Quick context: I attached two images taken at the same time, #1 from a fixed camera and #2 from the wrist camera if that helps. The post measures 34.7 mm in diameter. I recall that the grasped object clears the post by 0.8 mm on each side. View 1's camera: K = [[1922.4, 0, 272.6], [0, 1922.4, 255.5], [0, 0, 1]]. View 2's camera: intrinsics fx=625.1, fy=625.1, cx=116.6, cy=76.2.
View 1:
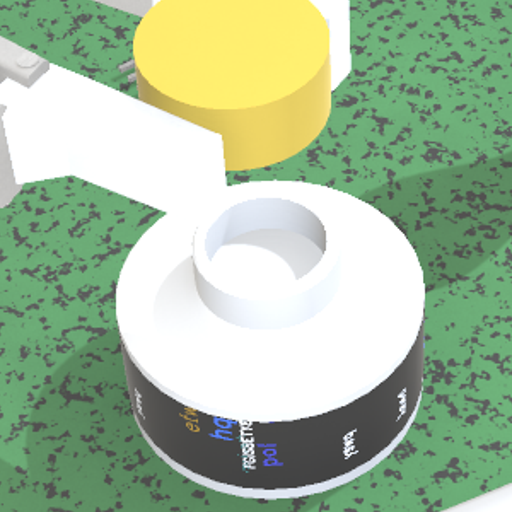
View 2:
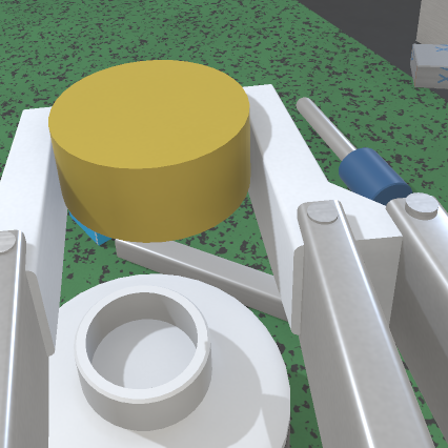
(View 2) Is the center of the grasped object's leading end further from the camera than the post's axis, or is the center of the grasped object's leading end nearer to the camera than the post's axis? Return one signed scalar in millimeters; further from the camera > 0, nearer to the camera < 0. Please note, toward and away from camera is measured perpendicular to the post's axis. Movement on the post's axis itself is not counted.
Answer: +0.3
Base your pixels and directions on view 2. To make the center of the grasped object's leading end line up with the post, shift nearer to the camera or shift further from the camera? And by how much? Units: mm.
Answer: 0.3 mm nearer
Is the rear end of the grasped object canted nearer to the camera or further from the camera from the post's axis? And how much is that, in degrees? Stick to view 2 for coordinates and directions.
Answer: 1 degree further
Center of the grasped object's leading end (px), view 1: (235, 103)
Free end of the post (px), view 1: (265, 241)
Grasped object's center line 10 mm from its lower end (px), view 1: (233, 68)
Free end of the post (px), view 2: (141, 337)
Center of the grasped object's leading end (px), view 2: (154, 176)
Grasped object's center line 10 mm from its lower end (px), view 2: (150, 137)
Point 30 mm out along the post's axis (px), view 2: (129, 250)
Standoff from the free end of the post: 50.2 mm
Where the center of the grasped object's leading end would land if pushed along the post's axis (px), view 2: (171, 332)
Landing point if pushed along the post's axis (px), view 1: (249, 263)
